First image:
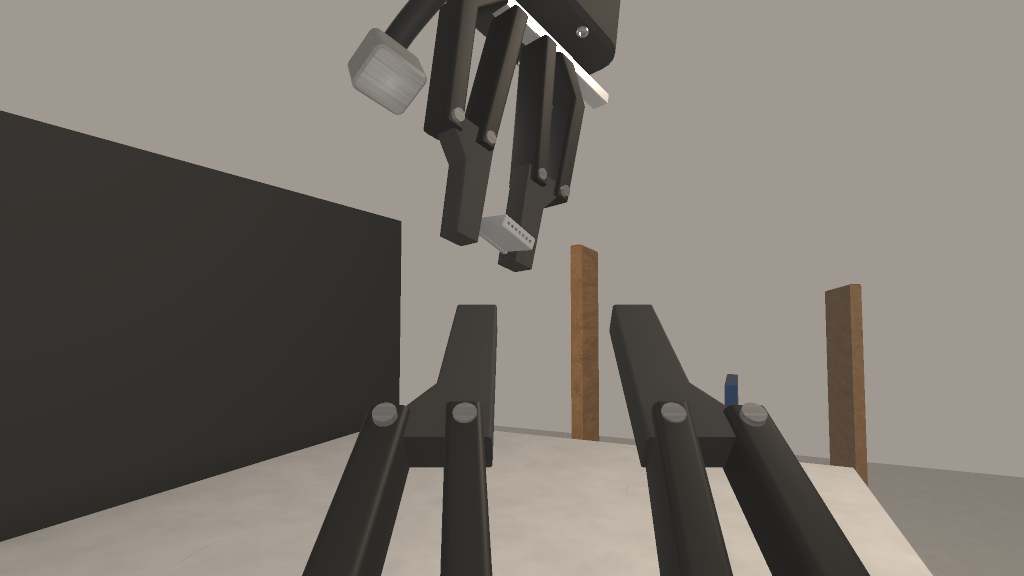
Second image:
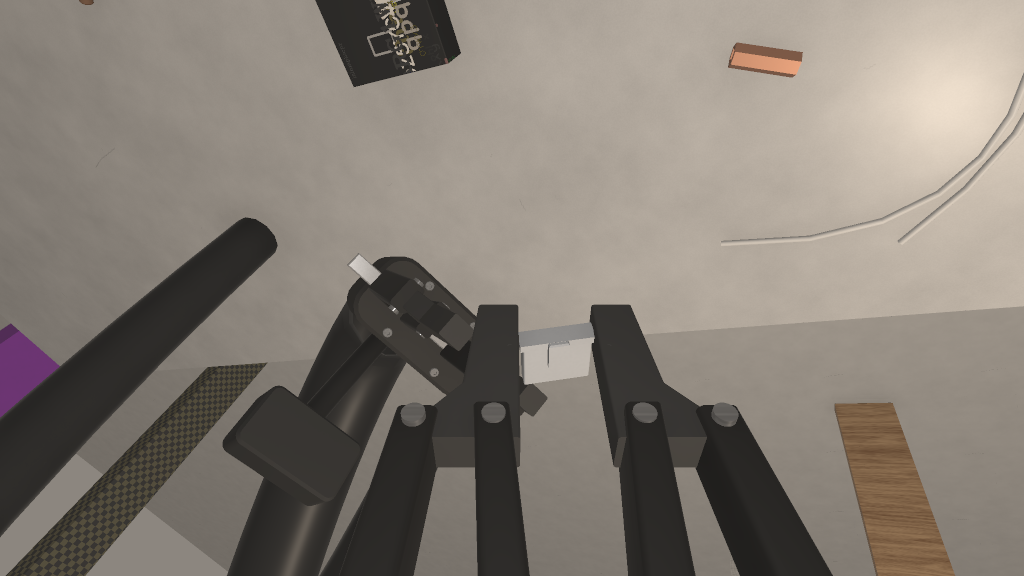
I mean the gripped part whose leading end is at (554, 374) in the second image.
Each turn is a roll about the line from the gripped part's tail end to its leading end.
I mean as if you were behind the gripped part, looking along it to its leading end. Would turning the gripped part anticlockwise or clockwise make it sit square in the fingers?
clockwise

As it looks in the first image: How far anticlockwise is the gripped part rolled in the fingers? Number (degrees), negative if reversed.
-9

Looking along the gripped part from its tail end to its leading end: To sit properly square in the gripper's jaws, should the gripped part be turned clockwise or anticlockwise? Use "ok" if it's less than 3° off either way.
clockwise

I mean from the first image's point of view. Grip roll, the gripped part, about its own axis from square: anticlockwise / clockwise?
clockwise
